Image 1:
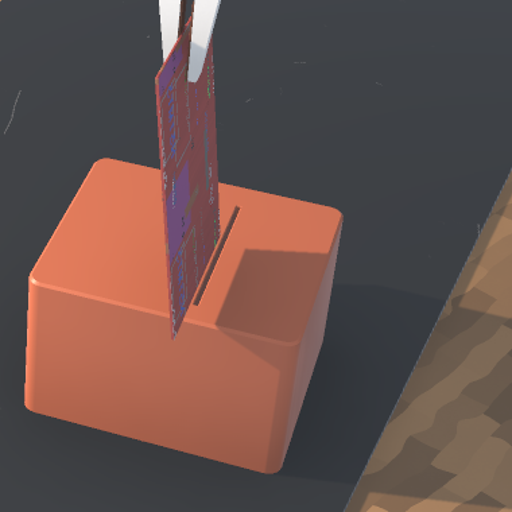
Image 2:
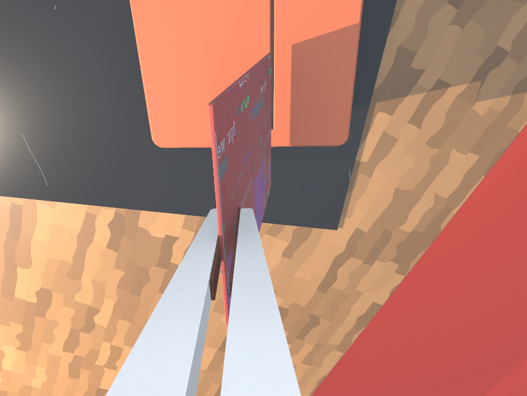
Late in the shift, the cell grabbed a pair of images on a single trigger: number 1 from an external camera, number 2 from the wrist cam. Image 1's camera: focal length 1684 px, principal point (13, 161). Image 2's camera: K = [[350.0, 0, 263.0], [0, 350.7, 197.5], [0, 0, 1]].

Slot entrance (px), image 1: (218, 253)
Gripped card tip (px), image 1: (196, 286)
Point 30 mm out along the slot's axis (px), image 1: (227, 174)
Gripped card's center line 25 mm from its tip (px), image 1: (193, 216)
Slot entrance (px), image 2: (272, 60)
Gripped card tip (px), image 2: (270, 124)
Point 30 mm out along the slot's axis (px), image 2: (275, 71)
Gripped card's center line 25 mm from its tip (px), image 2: (262, 144)
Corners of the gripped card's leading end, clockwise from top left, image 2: (269, 56), (271, 56), (271, 182), (269, 182)
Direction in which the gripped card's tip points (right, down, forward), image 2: [0.12, -0.46, 0.88]
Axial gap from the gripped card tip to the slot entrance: 4.4 mm
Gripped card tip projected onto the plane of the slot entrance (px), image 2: (269, 121)
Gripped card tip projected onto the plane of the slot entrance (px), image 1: (195, 297)

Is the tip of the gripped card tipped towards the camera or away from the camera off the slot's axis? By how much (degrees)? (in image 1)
2° towards

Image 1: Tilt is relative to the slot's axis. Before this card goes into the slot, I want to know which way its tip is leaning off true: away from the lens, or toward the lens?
Toward the lens

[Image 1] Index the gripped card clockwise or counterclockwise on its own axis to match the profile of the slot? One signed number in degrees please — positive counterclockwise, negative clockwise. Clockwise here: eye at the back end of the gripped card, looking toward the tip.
0

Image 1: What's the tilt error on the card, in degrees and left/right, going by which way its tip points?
7° right

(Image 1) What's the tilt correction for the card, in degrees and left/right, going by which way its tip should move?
7° left

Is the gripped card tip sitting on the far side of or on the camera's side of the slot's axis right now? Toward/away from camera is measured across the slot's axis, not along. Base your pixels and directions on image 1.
Camera's side

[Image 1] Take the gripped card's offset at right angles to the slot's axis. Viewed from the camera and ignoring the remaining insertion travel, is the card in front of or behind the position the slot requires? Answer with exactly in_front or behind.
in_front

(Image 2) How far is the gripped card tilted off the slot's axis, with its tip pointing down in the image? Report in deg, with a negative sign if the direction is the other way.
0
